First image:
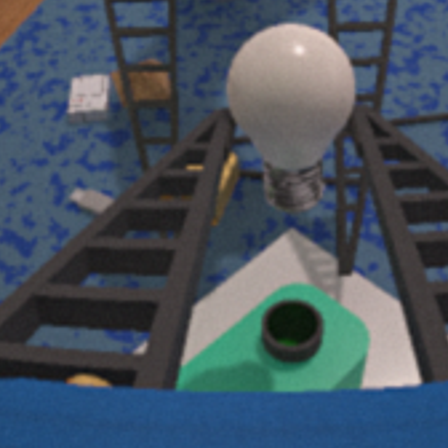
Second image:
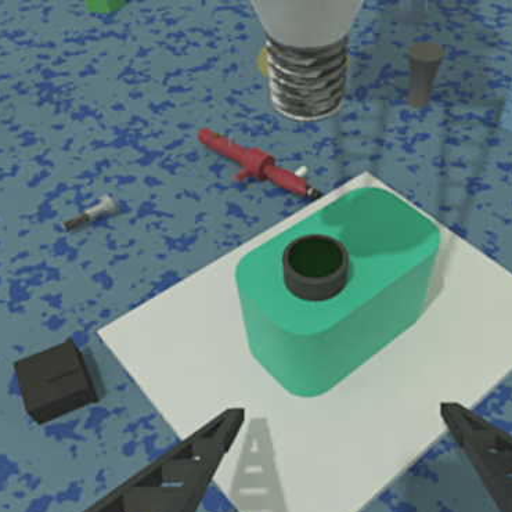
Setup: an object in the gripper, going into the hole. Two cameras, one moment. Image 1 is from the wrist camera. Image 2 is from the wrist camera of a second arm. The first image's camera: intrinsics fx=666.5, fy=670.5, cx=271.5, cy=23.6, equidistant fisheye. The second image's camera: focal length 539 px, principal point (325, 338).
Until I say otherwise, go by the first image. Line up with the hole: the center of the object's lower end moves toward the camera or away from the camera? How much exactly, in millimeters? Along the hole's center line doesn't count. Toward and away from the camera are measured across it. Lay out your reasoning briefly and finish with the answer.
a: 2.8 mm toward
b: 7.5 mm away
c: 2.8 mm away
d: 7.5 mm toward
The first image: leading end at (294, 193), hole at (292, 323)
The second image: leading end at (307, 99), hole at (315, 257)
Let g be the gap along the axis, d the offset away from the first image's camera, and s the offset to the right in the first image
s ≈ 0.7 mm
In the first image it looks 37.0 mm out along the axis: 0.52 g + 0.85 d = 37.0
In the second image it looks 34.6 mm out along the axis: 0.68 g - 0.73 d + 0.08 s = 34.6
Solving: g = 58.9 mm, d = 7.5 mm
=> d
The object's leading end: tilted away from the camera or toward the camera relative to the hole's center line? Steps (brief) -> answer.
Leading end at (294, 193)
50 mm back along its center line: (289, 44)
If it were straight, that would be at (293, 50)
The difference has a component of 6.9 px away from the camera
At about 2.41 px/mm, that's 6.9 / 2.41 = 2.9 mm
Its top leans asin(2.9 / 50) = 3° that way, so its leading end points toward the camera
=> toward
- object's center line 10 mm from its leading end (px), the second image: (307, 56)
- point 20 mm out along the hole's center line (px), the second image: (315, 209)
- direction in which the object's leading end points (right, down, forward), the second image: [-0.02, 0.52, 0.86]
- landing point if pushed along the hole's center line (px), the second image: (310, 274)
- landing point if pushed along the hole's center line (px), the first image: (294, 305)
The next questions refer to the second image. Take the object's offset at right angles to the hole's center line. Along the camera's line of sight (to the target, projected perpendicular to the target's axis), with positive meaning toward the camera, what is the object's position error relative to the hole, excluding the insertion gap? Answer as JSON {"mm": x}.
{"mm": 7.4}
